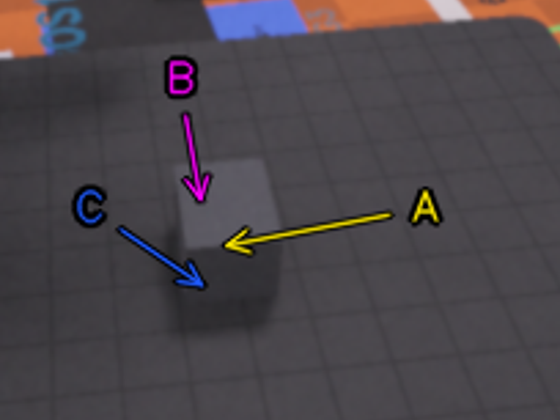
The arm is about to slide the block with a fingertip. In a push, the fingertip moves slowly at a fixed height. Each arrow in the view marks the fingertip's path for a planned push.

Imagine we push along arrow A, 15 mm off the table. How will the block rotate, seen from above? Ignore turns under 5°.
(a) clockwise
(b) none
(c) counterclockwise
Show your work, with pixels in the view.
The push goes from [389, 214] to [226, 245].
In the view, it goes mostly left.
The center of mass is at [225, 229].
The push's line passes below the center of mass.
Pushing left, below the center of mass, turns it clockwise.
Answer: a
